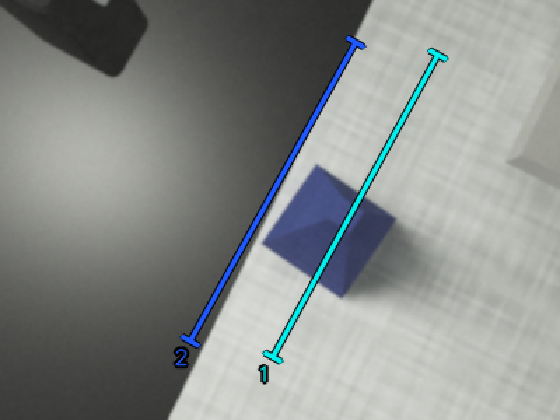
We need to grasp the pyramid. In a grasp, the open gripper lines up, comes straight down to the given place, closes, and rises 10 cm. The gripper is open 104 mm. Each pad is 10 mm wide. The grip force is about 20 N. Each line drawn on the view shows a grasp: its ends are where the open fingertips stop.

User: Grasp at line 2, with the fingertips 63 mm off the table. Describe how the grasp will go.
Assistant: The fingers miss it, and close on air.
